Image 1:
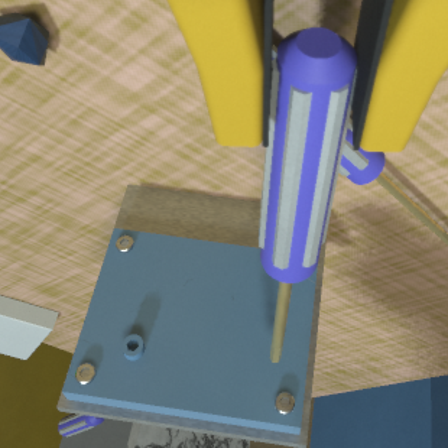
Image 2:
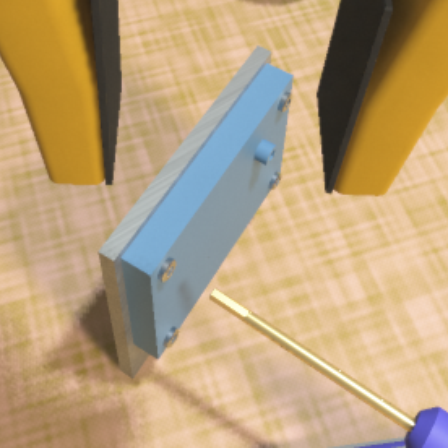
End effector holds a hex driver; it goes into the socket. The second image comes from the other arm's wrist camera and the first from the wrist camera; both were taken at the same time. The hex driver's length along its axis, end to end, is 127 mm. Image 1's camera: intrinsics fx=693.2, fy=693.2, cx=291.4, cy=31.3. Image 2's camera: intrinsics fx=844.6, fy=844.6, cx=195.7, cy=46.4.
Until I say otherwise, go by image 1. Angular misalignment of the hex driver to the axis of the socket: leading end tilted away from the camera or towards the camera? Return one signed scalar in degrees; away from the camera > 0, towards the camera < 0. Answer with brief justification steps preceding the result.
If it were straight, the hex driver would be seen about 17° from end-on
It's seen about 22° from end-on
Its tail end leans 22 - 17 = 5° away from the camera, so its leading end points towards the camera
=> -5
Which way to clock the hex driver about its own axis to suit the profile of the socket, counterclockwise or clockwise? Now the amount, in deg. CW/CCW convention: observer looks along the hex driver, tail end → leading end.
Hard to tell from this view: somewhere between 21° clockwise and 10° counterclockwise. A closer look or another angle would help.
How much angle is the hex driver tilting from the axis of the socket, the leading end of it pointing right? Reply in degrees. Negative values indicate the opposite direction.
-3
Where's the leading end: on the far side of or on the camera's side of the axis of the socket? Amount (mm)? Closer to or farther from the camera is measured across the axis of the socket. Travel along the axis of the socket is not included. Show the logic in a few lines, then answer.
Image 1: leading end at [275, 358], socket at [132, 345]
Image 2: leading end at [212, 292], socket at [272, 155]
Let g be the gap along the axis, d the offset away from image 1's camera, and s the offset to the right in image 1
s ≈ 40.6 mm
In image 1 it looks -21.2 mm out along the axis: 0.34 g + 0.91 d - 0.24 s = -21.2
In image 2 it looks 1.8 mm out along the axis: 0.98 g + 0.22 d - 0.04 s = 1.8
Solving: g = 6.9 mm, d = -15.2 mm
=> 15.2 mm to the camera's side
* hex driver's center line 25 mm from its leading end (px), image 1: [280, 319]
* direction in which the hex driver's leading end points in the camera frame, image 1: [-0.07, 0.73, 0.67]
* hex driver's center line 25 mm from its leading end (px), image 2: [299, 351]
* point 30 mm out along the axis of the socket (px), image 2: [370, 205]
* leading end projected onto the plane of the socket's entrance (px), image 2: [188, 278]
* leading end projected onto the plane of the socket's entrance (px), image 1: [274, 365]
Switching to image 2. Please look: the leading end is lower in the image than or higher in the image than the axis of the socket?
lower
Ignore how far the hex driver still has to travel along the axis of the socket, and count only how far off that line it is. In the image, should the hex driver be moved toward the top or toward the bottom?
Top
